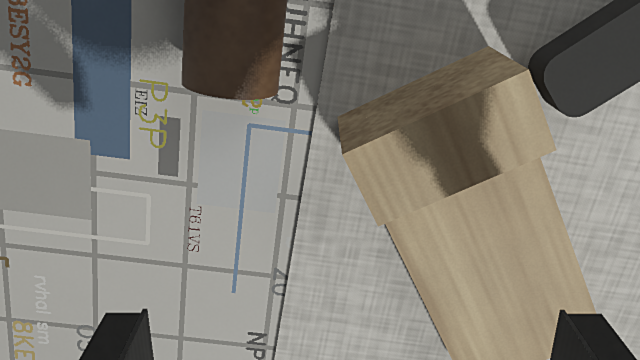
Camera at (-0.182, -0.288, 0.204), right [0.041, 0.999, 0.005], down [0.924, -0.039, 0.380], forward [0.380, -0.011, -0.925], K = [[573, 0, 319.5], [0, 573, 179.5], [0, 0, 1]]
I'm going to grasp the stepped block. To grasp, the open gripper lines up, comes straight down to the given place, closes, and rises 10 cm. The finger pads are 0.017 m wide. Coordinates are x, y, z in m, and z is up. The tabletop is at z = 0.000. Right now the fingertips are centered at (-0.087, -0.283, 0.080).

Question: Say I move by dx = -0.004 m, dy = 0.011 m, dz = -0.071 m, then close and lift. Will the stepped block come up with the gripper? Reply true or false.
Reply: false

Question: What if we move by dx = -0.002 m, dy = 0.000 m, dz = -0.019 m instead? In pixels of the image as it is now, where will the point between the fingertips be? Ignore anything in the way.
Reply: (349, 287)

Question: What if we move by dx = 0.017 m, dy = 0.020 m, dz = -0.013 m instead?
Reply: (418, 352)
